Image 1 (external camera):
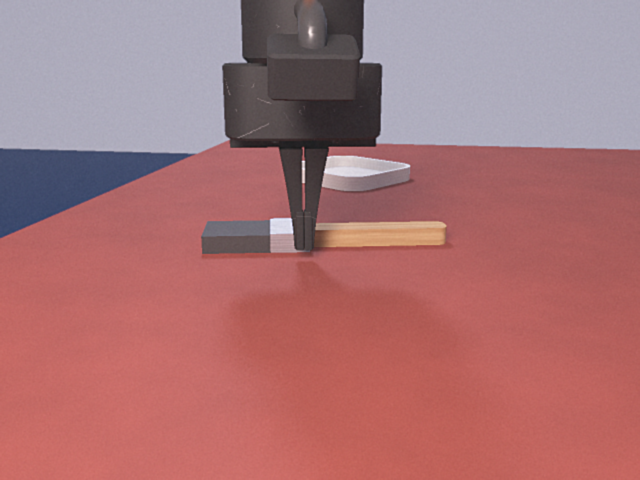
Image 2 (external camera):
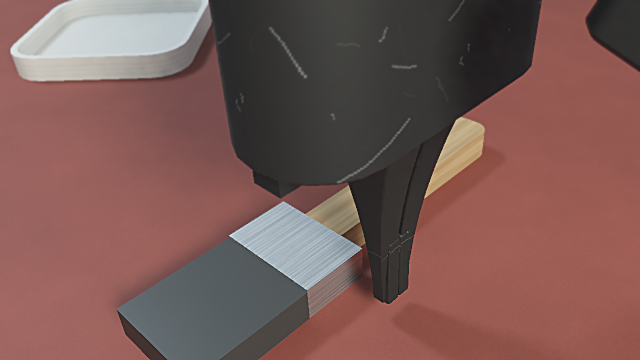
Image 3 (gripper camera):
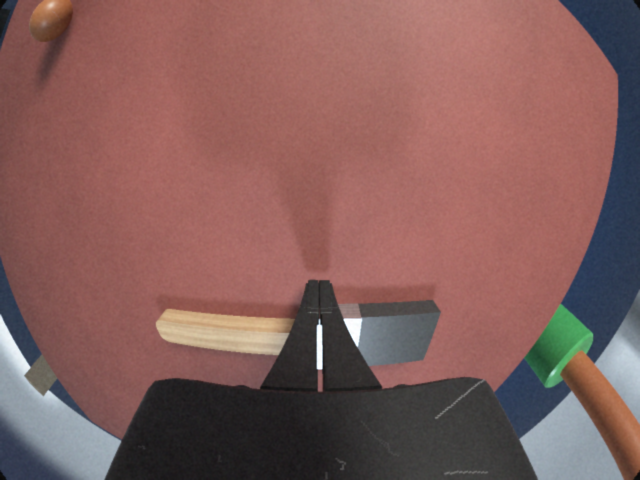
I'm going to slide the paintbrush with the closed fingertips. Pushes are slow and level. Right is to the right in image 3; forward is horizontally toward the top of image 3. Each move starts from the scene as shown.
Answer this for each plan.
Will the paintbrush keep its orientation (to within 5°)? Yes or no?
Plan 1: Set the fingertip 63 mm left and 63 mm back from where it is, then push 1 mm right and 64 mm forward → No
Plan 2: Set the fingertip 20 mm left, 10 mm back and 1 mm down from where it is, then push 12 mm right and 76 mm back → No
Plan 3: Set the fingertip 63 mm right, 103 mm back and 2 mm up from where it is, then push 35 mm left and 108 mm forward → No
